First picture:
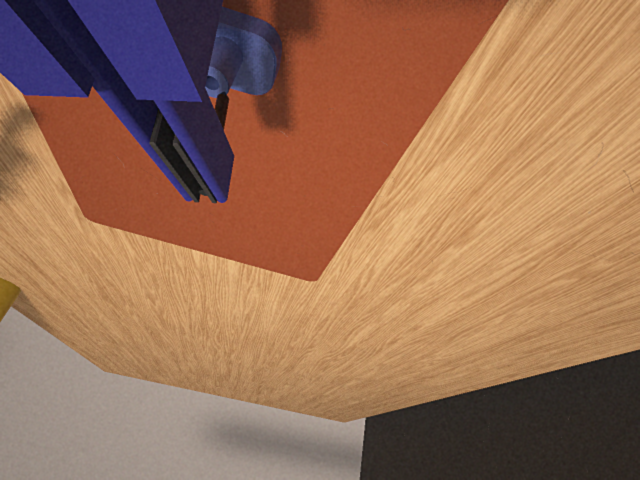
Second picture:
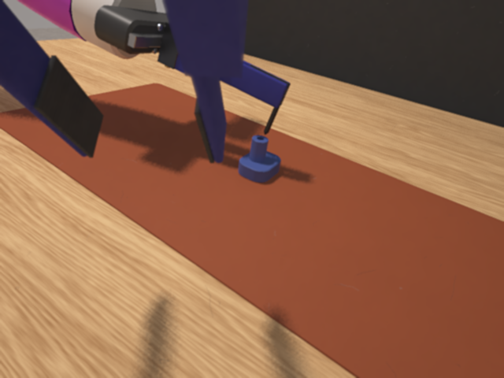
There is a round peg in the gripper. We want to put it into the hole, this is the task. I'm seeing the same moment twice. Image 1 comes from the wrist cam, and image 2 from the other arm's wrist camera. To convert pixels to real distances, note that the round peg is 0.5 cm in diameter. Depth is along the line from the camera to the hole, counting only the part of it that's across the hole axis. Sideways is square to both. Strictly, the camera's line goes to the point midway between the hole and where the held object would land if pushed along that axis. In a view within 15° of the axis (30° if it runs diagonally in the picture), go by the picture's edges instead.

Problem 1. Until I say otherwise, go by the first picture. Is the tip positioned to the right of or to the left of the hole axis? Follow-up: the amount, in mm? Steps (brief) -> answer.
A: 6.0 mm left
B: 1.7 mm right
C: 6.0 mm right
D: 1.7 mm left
Tip at (224, 92), hole at (210, 83)
Gap along the axis ≈ 2.2 mm
Pushed straight in, it lands at (225, 88)
Its miss has a component of 16.0 px to the right
Scale that way ≈ 2.67 px/mm
Offset = 16.0 / 2.67 = 6.0 mm
Answer: C

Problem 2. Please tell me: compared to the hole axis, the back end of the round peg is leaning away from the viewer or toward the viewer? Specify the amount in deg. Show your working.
Tip at (224, 92)
30 mm back along its center line: (212, 155)
If it were straight, that would be at (199, 144)
The difference has a component of 5.8 px away from the viewer
At about 1.67 px/mm, that's 5.8 / 1.67 = 3.5 mm
Its back end leans asin(3.5 / 30) = 7° that way, so its tip points toward the viewer
Answer: Away, 7 degrees

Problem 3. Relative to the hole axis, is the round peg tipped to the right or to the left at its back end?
Right
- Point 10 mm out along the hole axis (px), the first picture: (202, 98)
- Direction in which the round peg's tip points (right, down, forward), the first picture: [0.06, -0.94, 0.35]
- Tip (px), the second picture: (264, 134)
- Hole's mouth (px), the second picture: (260, 138)
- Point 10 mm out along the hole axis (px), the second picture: (262, 128)
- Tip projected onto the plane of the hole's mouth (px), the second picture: (264, 136)

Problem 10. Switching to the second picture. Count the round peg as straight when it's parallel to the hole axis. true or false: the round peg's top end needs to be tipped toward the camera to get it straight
true

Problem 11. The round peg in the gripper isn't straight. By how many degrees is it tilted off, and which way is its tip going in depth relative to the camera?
3°, tip toward the camera
